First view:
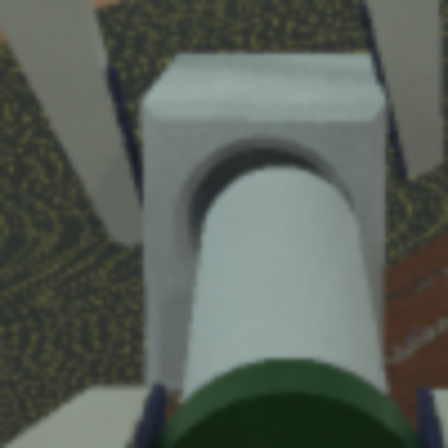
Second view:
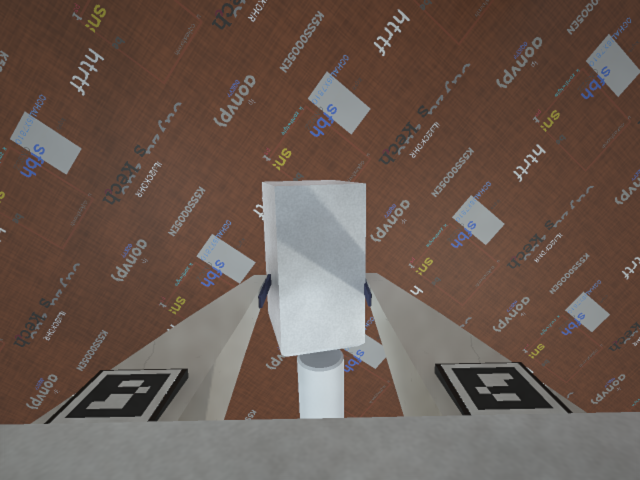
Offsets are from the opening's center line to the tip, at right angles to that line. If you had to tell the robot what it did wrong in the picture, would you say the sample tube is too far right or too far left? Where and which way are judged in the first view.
I'd say it's too far right.

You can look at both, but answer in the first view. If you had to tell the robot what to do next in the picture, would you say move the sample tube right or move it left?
I'd say move it left.

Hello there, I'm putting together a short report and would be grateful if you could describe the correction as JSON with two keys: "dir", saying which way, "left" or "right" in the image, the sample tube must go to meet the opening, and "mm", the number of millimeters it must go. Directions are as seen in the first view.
{"dir": "left", "mm": 2}

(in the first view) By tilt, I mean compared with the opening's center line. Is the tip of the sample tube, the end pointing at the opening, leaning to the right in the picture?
No

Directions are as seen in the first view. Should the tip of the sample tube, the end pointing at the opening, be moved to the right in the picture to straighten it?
Yes

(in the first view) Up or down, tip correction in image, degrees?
Down 4.9°

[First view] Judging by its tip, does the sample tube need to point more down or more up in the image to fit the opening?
down

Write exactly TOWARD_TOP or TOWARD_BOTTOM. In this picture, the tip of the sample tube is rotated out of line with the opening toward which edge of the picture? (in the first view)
TOWARD_TOP
